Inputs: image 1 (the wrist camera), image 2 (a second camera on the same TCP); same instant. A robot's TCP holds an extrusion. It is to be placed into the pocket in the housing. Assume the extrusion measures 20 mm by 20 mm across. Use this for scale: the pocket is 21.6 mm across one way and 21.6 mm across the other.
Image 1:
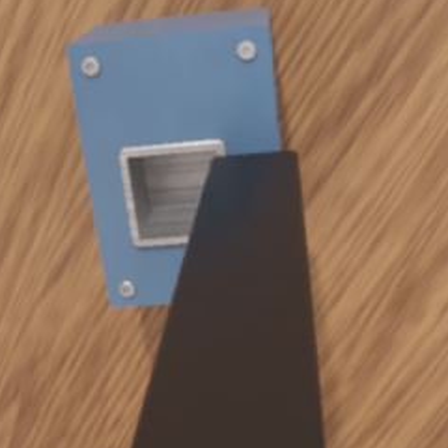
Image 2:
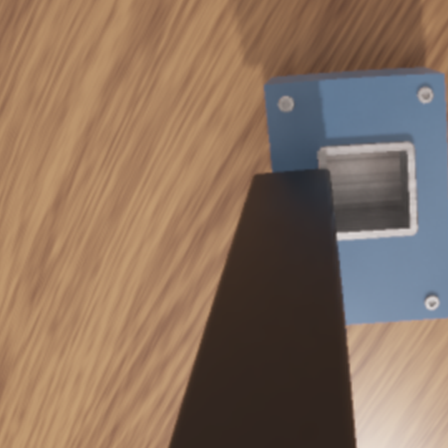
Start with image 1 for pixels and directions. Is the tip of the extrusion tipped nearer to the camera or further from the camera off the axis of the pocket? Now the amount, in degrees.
Further, 2°
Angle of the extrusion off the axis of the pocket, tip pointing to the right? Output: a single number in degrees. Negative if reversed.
1
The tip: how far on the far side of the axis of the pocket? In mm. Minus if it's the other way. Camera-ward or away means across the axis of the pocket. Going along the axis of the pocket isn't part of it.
-6.7
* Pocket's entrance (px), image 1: (176, 195)
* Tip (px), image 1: (257, 194)
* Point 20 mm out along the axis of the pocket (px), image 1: (166, 227)
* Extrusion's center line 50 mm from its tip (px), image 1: (251, 284)
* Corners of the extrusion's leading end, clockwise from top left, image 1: (210, 156), (298, 149), (304, 232), (219, 238)
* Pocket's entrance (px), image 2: (369, 192)
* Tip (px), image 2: (294, 208)
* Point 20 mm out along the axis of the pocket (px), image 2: (375, 211)
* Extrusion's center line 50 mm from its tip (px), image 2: (288, 283)
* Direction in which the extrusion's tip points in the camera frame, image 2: [0.04, -0.41, 0.91]
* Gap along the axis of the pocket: 6.9 mm
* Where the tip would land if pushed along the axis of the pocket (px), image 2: (294, 201)
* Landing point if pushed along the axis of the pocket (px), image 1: (258, 184)
